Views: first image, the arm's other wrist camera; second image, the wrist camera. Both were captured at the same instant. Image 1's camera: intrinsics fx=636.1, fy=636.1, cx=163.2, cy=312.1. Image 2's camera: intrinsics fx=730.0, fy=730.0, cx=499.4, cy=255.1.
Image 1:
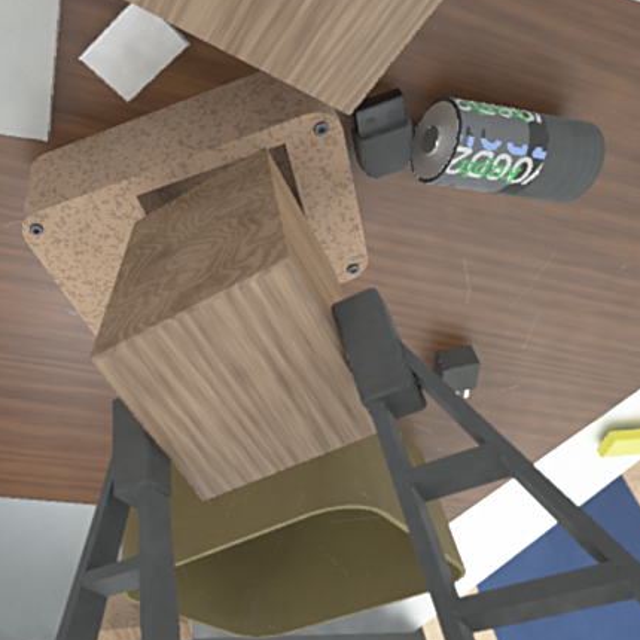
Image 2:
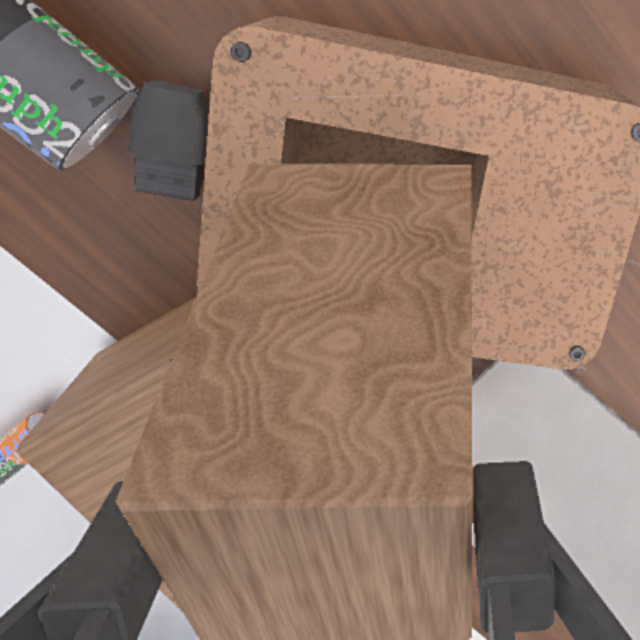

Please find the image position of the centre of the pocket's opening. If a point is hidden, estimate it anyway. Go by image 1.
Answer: (230, 226)
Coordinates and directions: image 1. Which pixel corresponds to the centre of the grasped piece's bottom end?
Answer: (235, 245)
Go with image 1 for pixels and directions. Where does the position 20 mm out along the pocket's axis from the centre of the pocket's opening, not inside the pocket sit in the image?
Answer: (239, 271)
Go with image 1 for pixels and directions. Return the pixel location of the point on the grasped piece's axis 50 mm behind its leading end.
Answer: (238, 332)
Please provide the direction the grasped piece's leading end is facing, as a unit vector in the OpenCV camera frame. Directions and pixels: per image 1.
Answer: [0.08, -0.49, 0.87]
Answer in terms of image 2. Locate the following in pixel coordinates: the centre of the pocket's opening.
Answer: (374, 231)
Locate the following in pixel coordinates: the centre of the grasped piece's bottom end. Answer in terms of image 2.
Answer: (371, 245)
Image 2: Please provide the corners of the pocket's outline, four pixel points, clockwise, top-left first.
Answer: (285, 117), (489, 155), (452, 330), (265, 303)
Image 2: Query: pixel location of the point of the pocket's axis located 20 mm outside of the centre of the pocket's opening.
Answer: (367, 264)
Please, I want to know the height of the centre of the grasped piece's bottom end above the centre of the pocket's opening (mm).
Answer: 9.0 mm
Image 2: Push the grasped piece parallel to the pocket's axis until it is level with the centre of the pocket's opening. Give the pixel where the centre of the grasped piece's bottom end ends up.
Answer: (374, 230)
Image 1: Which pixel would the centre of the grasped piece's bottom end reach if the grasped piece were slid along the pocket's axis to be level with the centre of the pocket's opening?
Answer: (231, 226)
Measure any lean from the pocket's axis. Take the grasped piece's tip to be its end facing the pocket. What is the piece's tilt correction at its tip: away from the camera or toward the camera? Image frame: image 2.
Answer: The tip needs 20° away from the camera.
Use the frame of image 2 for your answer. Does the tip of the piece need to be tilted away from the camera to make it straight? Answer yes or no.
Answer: yes
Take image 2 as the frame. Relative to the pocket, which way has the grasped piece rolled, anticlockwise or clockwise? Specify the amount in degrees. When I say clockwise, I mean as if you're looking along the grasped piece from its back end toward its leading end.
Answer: anticlockwise, 12 degrees
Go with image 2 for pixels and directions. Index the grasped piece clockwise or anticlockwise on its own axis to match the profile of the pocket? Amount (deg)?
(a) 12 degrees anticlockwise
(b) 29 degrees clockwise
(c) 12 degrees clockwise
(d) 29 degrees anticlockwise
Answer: c
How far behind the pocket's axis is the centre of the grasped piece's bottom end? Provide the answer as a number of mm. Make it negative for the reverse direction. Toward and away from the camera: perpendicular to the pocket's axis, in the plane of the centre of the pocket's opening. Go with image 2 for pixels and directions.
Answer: -0.1
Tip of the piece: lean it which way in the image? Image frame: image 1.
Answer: Left
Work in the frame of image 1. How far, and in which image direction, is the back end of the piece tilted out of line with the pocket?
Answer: 4° to the left
